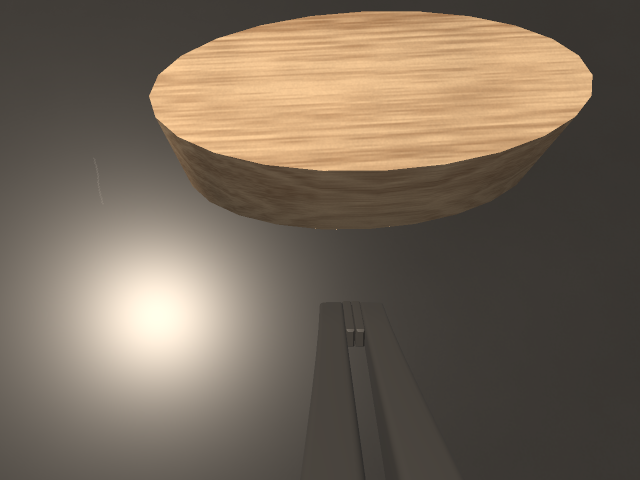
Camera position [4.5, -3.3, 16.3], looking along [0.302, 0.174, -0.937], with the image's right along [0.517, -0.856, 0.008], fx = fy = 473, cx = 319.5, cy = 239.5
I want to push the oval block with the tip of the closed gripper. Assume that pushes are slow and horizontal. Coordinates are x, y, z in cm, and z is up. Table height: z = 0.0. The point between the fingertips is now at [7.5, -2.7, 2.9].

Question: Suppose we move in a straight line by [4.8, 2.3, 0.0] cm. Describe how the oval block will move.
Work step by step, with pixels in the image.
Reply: The push goes from [350, 308] to [362, 147].
In the image, it goes mostly up.
The center of mass is at [366, 127]. Projected to the push's height, it's at [368, 115].
The push's line passes through the center of mass.
Pushing up, through the center of mass, slides it with almost no turn.
Answer: It slides along with almost no turn.
